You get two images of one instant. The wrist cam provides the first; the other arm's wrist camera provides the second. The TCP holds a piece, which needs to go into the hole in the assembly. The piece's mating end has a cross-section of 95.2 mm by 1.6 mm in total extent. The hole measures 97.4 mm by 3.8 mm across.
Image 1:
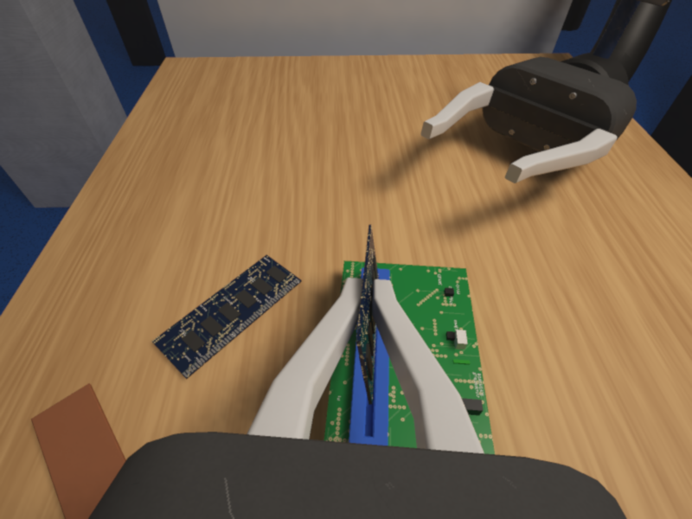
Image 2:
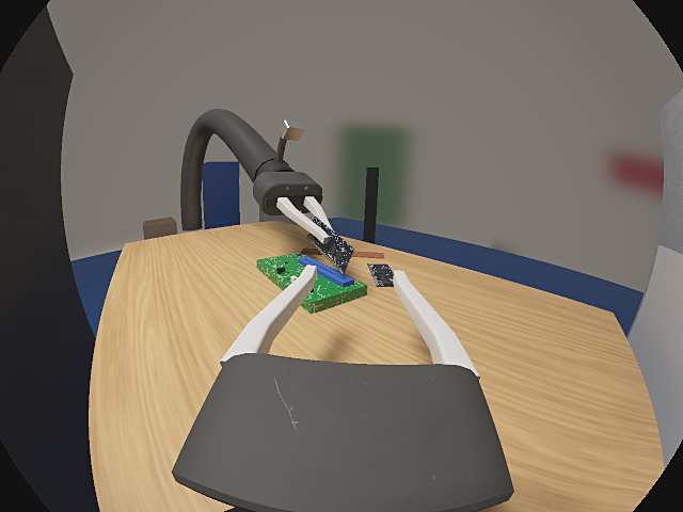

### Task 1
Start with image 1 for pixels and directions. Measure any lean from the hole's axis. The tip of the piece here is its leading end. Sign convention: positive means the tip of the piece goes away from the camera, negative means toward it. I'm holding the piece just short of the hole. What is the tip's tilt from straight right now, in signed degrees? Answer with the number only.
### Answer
-17
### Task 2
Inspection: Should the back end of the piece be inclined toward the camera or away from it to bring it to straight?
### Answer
The back end should be inclined 17° toward the camera.
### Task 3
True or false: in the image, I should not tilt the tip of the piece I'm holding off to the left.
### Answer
False
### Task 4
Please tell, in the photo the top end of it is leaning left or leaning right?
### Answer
left
